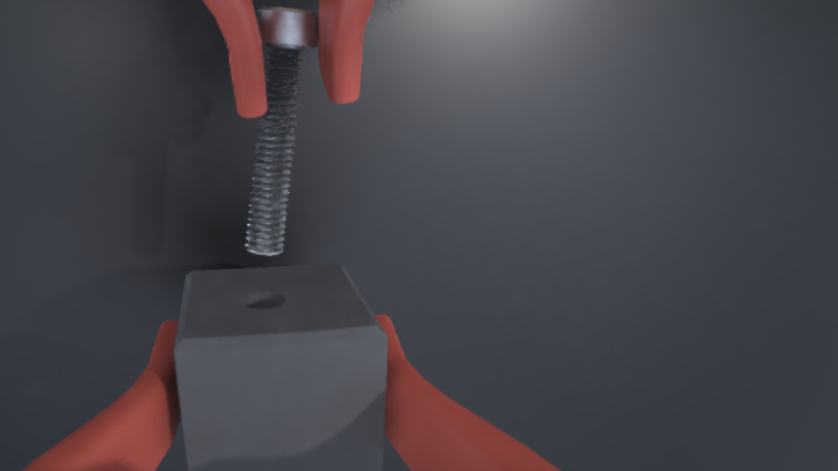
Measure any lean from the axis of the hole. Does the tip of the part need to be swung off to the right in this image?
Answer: Yes.
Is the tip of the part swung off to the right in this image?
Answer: No.
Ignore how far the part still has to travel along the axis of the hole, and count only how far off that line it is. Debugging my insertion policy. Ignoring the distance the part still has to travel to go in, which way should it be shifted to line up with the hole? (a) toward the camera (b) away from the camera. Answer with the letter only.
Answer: a
